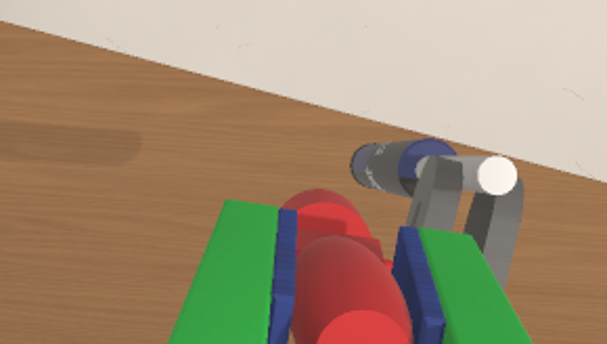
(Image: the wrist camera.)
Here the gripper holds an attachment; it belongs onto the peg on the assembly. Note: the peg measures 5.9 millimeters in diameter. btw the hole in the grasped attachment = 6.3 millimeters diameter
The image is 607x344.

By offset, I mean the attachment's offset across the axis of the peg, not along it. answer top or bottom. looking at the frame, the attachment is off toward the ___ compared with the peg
bottom
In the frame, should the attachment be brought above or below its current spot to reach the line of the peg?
Above
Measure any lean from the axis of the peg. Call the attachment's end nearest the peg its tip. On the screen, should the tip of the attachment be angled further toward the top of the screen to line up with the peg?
No
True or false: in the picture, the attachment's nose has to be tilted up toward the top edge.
False
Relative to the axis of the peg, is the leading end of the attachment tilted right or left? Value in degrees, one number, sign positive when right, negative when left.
-0.2
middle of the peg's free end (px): (497, 175)
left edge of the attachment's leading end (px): (272, 234)
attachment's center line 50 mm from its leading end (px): (351, 327)
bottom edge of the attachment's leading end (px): (317, 279)
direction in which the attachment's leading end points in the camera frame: [0.02, -0.08, 1.00]
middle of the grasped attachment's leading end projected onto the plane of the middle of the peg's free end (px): (317, 233)
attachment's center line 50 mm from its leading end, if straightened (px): (350, 269)
